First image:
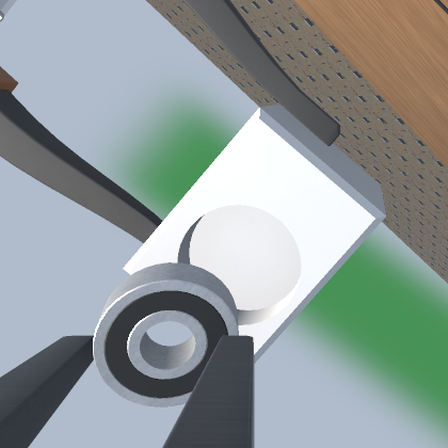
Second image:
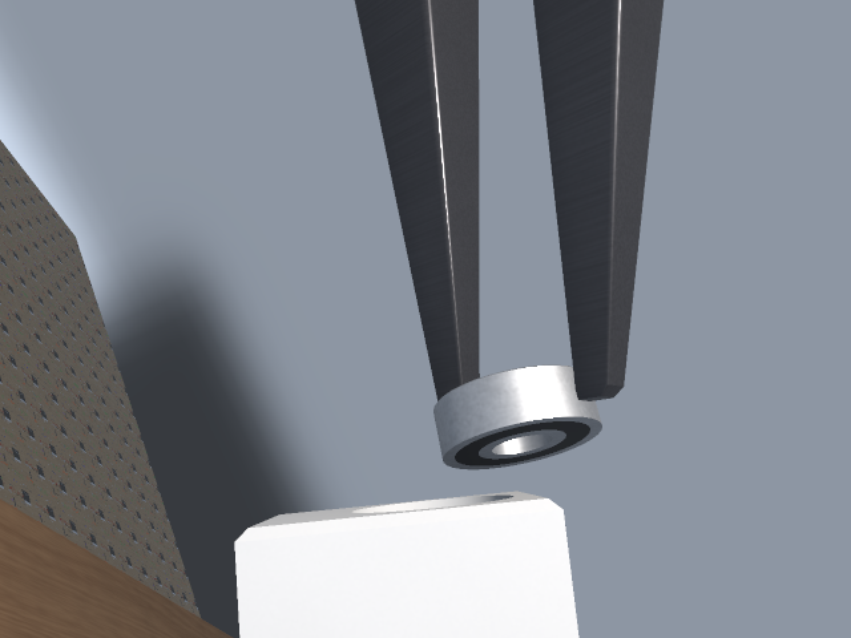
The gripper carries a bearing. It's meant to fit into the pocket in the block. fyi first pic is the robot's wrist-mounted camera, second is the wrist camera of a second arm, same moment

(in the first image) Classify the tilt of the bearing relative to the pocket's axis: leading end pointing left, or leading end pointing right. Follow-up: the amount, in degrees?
Left, 14°
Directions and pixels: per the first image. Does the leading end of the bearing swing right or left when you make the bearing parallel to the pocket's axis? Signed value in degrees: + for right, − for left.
+14
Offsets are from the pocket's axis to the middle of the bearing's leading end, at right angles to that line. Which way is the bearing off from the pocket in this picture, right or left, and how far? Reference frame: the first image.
Left, 14.1 mm
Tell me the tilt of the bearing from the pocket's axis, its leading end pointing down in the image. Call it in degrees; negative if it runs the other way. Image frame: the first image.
-6
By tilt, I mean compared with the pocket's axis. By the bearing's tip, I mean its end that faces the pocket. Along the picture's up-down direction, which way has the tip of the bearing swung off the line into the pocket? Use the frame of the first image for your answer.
Upward
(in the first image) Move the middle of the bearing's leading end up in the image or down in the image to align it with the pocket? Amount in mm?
Up, 11.0 mm
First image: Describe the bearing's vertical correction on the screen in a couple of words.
Move it up
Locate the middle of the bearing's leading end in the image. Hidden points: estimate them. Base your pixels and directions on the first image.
(171, 323)
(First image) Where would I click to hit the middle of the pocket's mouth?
(239, 265)
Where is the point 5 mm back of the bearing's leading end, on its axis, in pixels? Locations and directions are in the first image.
(169, 334)
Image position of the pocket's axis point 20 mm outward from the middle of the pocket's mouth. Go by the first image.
(219, 294)
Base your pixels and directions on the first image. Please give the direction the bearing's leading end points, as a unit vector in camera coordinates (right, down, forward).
[-0.24, -0.22, 0.95]
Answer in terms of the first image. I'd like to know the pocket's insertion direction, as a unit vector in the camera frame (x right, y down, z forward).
[0.00, -0.12, 0.99]
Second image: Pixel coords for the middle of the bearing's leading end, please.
(522, 444)
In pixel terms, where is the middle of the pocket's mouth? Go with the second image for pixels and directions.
(432, 503)
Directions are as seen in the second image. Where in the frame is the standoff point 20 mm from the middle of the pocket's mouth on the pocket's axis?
(422, 397)
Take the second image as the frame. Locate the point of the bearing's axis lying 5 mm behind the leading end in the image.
(516, 419)
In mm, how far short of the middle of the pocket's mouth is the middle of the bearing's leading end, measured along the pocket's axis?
9.2 mm
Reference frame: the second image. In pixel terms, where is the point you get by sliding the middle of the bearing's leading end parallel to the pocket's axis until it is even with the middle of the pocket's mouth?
(528, 495)
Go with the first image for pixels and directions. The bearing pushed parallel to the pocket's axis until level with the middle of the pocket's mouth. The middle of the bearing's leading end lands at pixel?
(183, 308)
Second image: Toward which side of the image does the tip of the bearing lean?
Right
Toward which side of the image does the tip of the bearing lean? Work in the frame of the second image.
Right
